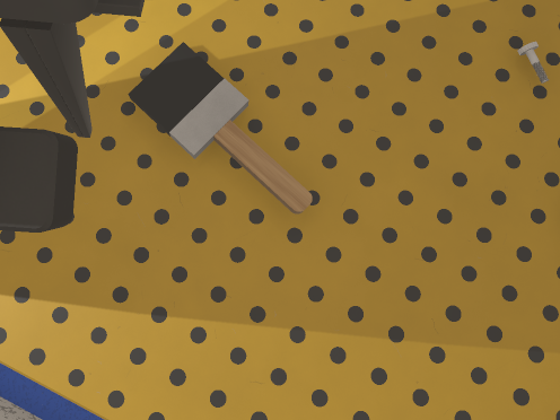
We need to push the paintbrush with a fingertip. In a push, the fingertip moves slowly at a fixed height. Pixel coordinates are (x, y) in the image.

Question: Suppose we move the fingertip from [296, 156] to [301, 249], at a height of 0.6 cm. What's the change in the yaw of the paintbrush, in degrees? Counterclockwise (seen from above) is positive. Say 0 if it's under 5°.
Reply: -10
